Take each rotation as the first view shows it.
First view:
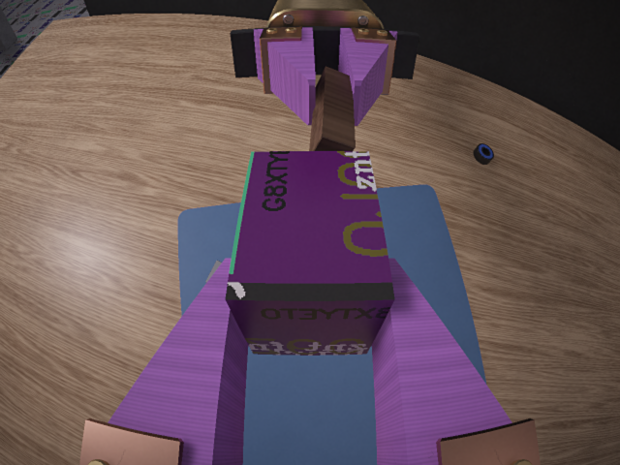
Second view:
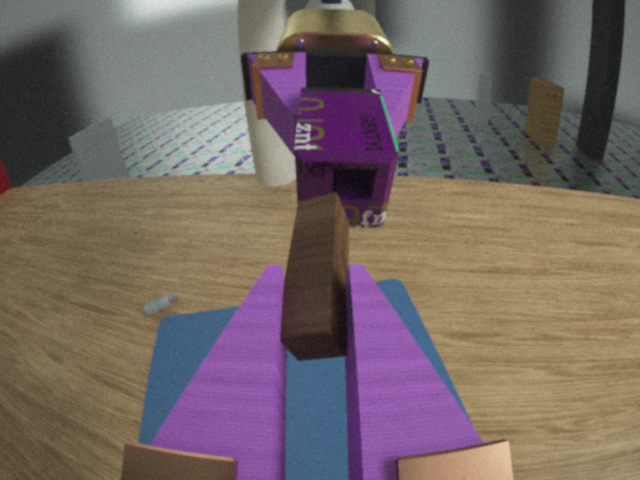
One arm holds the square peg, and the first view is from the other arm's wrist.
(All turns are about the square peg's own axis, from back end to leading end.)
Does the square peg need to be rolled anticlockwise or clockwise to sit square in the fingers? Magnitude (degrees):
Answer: 21° anticlockwise
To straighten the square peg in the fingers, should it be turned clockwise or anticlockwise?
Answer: anticlockwise
